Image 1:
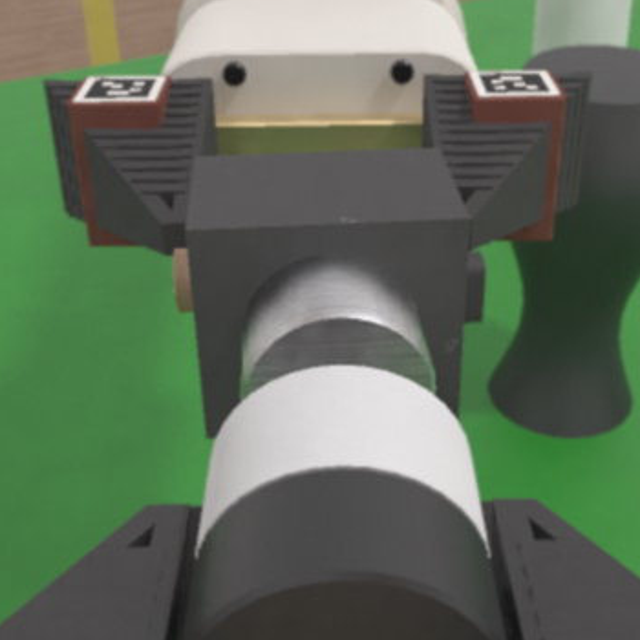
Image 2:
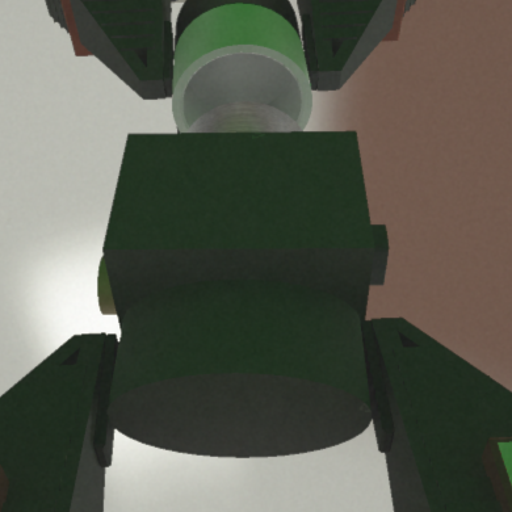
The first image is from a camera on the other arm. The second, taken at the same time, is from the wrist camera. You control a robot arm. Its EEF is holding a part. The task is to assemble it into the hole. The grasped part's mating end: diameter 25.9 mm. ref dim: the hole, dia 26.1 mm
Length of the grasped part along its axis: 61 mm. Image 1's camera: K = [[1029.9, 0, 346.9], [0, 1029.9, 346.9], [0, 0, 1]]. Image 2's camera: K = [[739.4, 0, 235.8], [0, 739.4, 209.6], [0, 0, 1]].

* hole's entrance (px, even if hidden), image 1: (341, 475)
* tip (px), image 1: (339, 398)
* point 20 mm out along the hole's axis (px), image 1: (339, 381)
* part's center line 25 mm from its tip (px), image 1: (327, 306)
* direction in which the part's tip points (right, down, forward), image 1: [0.08, 0.52, -0.85]
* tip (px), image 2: (245, 152)
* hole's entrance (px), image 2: (242, 106)
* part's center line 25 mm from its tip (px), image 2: (243, 238)
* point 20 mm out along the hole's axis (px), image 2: (246, 164)
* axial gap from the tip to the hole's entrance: 16 mm
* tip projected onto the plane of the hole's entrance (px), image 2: (242, 106)
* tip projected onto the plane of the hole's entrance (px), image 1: (340, 475)
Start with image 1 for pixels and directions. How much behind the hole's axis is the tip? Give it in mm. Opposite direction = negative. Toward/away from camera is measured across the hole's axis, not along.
0
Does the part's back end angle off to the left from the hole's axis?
yes
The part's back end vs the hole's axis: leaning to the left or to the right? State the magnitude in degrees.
4° left
